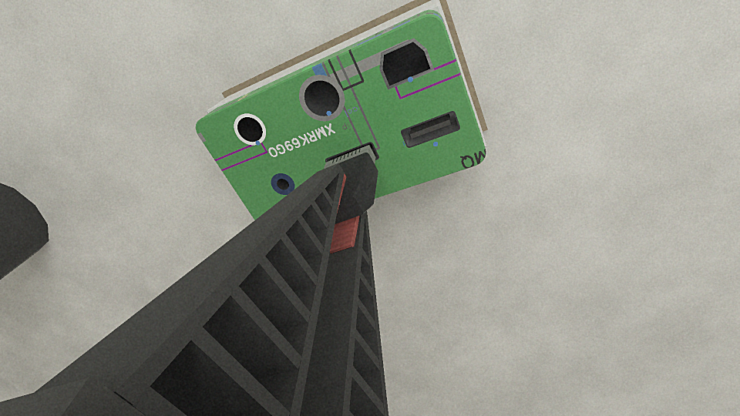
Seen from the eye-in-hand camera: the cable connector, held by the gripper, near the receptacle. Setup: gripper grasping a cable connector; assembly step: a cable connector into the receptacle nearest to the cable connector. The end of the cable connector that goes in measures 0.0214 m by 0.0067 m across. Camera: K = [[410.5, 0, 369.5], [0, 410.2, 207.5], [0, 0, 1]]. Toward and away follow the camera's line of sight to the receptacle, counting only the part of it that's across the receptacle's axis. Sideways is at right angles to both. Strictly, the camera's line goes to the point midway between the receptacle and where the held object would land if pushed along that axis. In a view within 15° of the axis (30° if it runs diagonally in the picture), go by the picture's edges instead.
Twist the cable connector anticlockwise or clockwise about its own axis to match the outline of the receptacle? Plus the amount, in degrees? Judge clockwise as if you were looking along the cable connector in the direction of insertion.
1 deg clockwise
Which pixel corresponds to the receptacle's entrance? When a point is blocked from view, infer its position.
(351, 158)
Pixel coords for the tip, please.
(350, 159)
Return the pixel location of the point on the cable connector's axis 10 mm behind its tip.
(347, 171)
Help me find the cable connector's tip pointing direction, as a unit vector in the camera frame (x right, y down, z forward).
[0.09, -0.57, 0.82]
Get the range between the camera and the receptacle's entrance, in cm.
18.1 cm
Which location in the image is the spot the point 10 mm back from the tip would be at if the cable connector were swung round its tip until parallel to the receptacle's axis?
(346, 170)
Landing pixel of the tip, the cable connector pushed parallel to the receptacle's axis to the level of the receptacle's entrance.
(351, 158)
